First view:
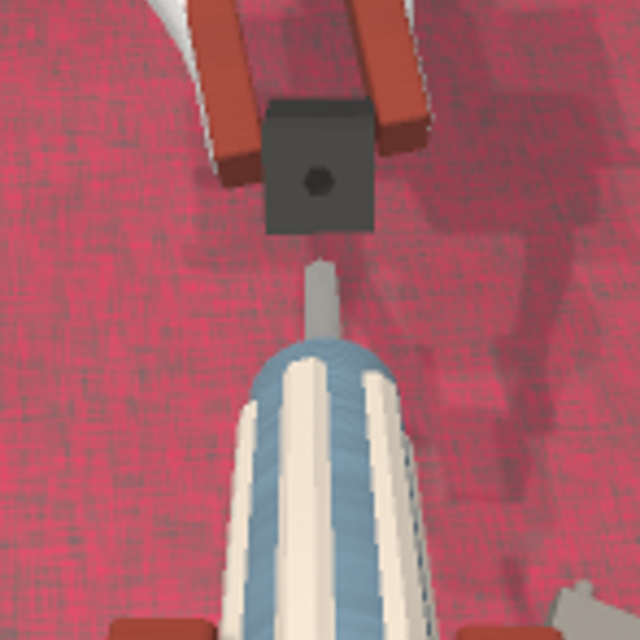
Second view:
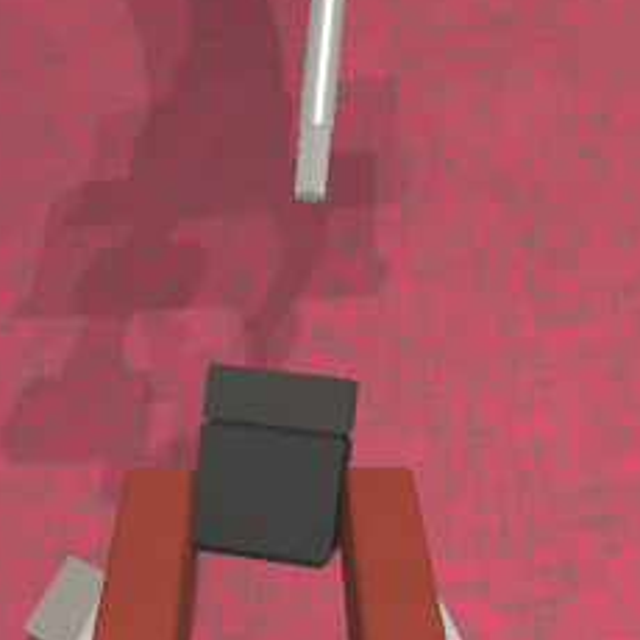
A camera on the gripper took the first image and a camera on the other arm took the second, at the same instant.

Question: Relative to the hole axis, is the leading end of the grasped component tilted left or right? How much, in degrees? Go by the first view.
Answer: 2 degrees left
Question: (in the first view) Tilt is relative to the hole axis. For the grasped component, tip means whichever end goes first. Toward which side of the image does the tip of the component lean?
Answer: Left
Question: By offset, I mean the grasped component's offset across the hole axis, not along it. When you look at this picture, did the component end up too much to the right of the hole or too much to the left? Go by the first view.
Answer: right
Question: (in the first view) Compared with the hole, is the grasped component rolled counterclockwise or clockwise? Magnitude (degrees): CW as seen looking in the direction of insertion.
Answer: Hard to tell from this view: somewhere between 45 degrees clockwise and 10 degrees clockwise. A closer look or another angle would help.
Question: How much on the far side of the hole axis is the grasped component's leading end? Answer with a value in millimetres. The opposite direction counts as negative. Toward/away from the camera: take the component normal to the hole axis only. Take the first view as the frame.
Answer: 6
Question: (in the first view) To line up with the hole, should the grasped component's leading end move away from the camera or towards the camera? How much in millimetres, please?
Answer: 6 mm towards
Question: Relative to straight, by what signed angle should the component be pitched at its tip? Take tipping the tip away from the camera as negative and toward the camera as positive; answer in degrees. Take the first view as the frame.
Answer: -3°
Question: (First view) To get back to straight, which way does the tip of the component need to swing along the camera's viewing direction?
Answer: Away from the camera
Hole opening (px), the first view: [318, 182]
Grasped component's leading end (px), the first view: [321, 273]
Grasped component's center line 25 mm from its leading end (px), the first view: [323, 346]
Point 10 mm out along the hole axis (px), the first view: [317, 199]
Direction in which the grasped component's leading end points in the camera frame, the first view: [0.00, -0.48, 0.88]
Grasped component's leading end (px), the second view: [309, 197]
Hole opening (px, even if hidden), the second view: [288, 373]
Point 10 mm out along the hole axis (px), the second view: [296, 300]
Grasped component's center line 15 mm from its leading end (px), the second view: [318, 96]
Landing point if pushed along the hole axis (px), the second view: [288, 375]
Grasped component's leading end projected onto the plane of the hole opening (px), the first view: [324, 221]
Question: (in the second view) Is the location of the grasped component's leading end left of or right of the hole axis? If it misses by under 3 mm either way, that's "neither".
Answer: neither
